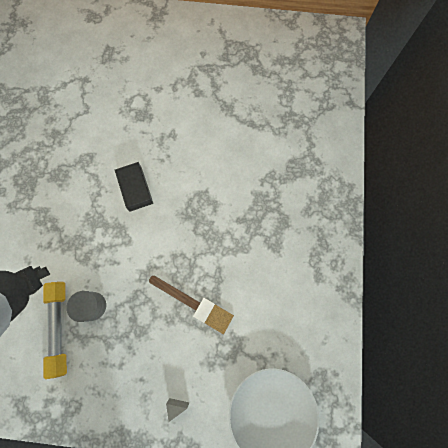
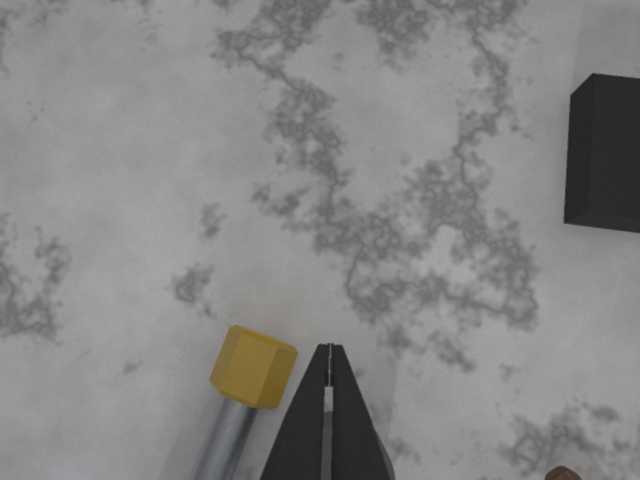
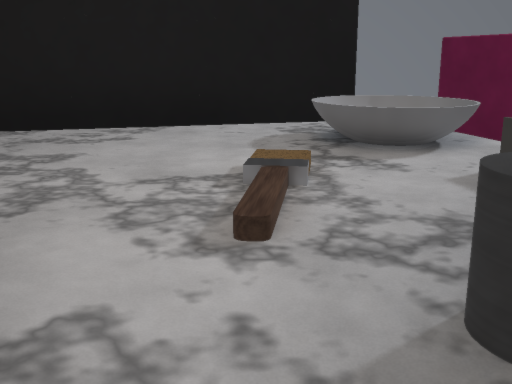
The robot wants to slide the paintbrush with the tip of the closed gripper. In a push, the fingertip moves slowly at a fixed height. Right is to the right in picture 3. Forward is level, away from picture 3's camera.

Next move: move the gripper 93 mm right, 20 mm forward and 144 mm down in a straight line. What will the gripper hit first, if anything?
The dumbbell
